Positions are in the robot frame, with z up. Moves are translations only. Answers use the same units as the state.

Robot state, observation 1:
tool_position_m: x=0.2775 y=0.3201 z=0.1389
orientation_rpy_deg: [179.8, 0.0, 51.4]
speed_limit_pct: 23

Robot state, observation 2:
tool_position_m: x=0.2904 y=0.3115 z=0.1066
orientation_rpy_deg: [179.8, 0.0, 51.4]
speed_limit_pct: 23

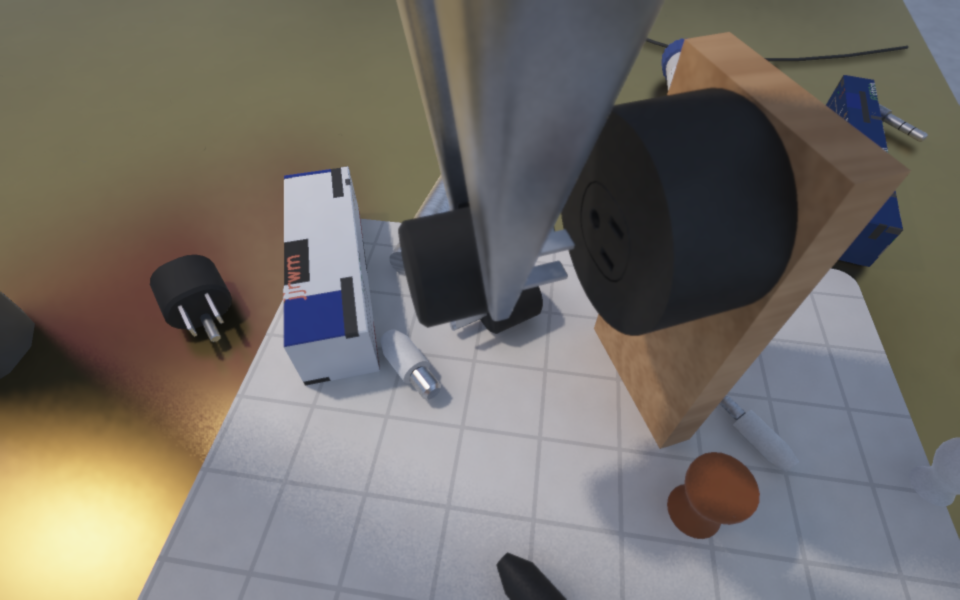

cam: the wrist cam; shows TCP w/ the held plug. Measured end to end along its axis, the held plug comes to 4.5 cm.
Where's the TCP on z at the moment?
0.1066
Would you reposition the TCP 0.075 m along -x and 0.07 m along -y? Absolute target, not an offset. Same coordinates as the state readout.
x=0.2154 y=0.2415 z=0.1066
